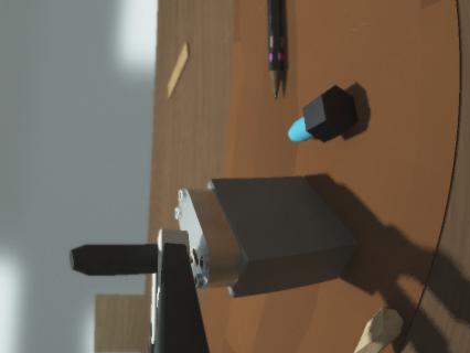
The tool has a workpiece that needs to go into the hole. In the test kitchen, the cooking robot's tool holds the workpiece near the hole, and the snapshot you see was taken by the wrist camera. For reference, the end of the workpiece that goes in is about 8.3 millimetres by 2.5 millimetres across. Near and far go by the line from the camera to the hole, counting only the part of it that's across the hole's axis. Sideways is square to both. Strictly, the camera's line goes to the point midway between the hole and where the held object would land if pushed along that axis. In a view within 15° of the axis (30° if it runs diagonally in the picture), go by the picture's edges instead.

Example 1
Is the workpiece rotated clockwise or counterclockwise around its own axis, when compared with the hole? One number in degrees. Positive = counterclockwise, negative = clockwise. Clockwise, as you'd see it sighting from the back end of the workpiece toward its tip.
0
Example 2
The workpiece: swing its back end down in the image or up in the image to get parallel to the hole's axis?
Up
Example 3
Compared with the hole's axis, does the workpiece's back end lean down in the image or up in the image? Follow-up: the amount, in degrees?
3° down
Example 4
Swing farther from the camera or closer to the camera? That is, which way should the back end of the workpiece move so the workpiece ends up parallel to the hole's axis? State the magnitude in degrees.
16° farther
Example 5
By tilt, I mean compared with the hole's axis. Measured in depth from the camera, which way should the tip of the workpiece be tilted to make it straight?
Toward the camera
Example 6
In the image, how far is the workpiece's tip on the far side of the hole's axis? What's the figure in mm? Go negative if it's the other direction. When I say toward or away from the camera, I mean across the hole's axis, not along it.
-0.5
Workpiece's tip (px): [189, 255]
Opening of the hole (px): [195, 256]
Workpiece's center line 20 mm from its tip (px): [144, 258]
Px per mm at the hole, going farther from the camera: 0.7
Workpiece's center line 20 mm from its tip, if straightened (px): [140, 256]
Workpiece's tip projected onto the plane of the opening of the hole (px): [195, 255]
